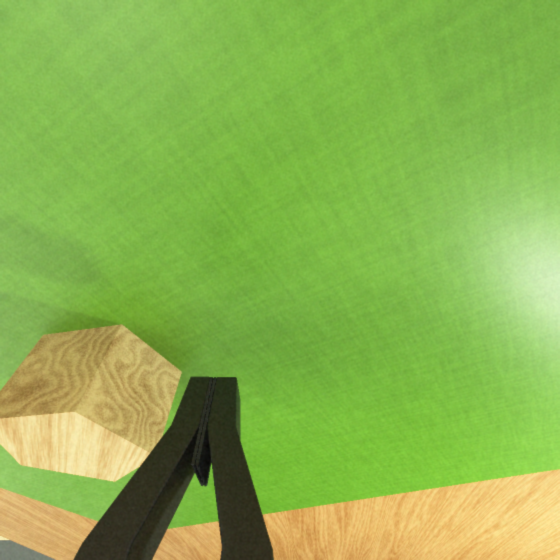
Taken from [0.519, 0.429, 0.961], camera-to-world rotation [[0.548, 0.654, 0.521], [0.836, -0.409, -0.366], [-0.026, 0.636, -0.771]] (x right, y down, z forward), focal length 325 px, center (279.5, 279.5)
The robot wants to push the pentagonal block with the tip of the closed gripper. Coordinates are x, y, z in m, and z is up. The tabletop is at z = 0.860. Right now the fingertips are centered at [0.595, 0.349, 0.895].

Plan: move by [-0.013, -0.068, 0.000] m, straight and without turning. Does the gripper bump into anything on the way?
Yes

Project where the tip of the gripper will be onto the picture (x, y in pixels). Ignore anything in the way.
[72, 421]

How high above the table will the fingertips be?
0.035 m

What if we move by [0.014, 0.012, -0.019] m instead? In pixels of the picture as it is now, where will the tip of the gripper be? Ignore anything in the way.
[269, 357]
